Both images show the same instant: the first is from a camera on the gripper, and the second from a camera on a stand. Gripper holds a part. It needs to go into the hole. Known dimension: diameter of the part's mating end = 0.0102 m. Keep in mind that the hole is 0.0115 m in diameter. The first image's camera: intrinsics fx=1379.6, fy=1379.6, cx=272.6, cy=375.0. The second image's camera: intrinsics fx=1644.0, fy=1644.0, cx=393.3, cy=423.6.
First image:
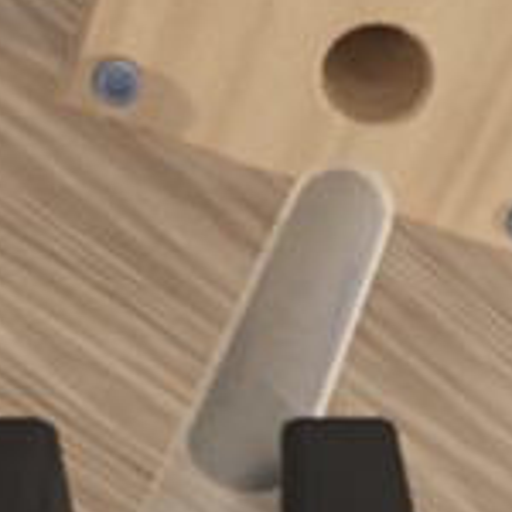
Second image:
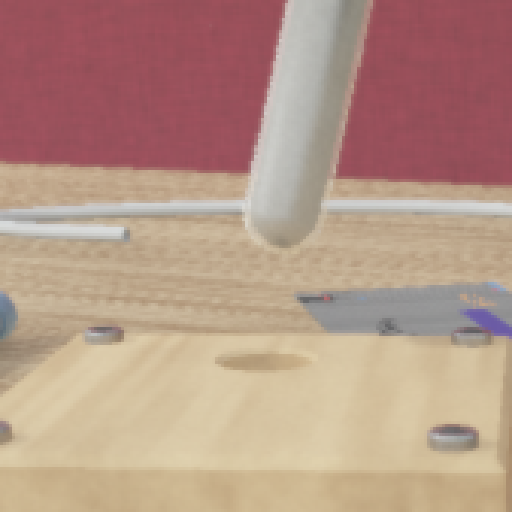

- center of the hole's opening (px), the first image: (374, 77)
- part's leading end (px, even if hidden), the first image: (351, 183)
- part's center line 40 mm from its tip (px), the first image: (241, 448)
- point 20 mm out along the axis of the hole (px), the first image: (387, 168)
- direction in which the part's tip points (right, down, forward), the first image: [0.26, -0.63, 0.74]
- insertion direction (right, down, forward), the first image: [0.00, -0.60, 0.80]
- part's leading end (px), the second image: (275, 253)
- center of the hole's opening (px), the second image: (266, 359)
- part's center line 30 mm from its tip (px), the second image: (327, 15)
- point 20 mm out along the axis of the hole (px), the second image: (261, 198)
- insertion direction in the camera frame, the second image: [0.01, 0.96, 0.26]
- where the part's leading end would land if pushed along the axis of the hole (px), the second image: (279, 347)
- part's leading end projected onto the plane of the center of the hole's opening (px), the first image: (345, 128)
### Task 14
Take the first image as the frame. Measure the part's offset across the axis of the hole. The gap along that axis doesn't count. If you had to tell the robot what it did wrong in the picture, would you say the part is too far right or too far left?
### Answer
I'd say it's too far left.
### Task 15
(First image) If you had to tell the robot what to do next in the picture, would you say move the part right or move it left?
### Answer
I'd say move it right.
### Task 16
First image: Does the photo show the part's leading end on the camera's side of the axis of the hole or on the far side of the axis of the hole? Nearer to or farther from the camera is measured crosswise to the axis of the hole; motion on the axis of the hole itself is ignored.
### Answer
far side
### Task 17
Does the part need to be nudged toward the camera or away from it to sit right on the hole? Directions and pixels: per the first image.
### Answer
Toward it
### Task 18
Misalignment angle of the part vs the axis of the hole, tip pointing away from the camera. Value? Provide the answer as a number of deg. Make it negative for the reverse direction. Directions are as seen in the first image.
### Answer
-1
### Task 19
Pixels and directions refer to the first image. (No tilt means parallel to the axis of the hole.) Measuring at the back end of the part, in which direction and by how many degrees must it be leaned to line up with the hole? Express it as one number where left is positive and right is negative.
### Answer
-15°
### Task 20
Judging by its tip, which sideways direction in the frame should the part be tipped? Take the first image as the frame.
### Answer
Left
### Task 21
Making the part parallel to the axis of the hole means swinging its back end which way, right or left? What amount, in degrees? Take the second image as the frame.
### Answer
left, 14°
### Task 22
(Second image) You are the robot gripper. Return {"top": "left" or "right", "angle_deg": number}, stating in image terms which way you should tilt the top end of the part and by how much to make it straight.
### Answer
{"top": "left", "angle_deg": 14}
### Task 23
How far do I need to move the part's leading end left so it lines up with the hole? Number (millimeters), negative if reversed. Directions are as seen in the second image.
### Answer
1.6
